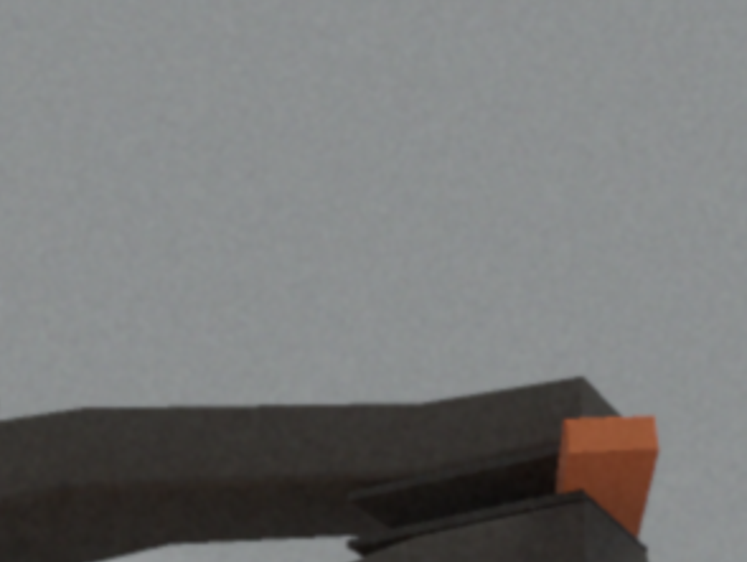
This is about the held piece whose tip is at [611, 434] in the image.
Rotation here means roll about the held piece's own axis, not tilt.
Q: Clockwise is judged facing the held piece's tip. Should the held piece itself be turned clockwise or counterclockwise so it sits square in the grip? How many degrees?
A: Clockwise, 4°

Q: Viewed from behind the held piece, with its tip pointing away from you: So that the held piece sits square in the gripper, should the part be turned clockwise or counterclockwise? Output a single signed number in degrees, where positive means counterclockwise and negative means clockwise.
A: 4

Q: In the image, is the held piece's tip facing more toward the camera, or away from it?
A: Toward

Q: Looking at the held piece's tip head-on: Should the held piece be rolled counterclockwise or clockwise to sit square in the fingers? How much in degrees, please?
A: Clockwise, 4°
